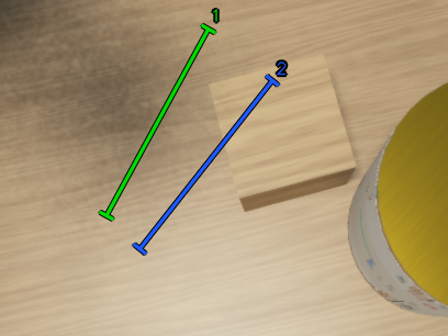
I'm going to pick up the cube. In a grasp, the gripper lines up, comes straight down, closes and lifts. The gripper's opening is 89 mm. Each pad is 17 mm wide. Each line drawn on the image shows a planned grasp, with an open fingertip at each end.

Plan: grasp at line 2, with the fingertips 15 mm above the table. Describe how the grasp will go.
A finger hits the cube on the way in.
